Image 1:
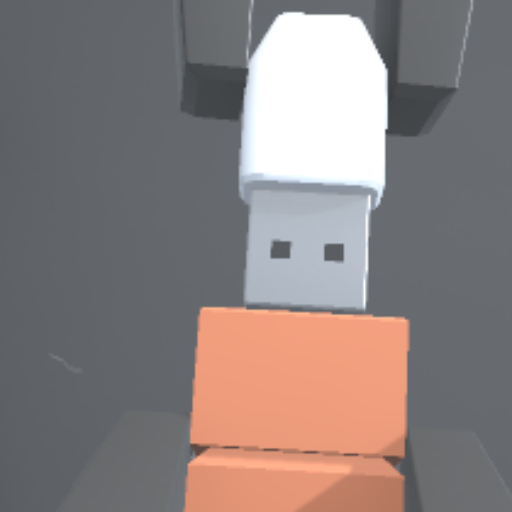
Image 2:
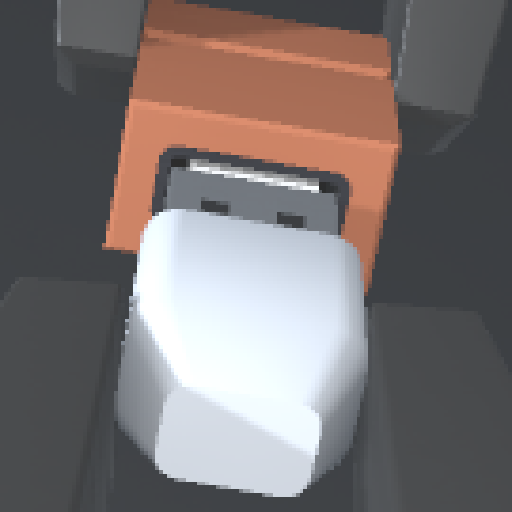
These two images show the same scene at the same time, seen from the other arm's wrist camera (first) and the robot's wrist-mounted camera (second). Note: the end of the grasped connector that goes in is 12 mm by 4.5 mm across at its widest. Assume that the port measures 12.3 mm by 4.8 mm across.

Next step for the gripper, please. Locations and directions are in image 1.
It's lined up and straight, so guide it straight in.

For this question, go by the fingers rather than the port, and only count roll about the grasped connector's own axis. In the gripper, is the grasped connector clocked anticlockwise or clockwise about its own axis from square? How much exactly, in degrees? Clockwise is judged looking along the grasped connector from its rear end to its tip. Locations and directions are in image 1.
6 deg clockwise
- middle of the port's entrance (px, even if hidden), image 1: [302, 324]
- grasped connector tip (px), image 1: [304, 312]
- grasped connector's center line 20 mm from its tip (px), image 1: [313, 123]
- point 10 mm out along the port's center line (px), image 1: [307, 227]
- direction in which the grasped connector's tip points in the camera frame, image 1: [-0.06, 0.96, -0.28]
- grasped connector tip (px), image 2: [248, 207]
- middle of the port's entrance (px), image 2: [250, 199]
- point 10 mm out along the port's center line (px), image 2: [247, 263]
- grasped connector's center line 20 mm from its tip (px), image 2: [242, 346]
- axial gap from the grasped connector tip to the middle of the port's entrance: 1.3 mm
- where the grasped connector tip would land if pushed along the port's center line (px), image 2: [249, 199]
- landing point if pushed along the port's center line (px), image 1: [303, 324]
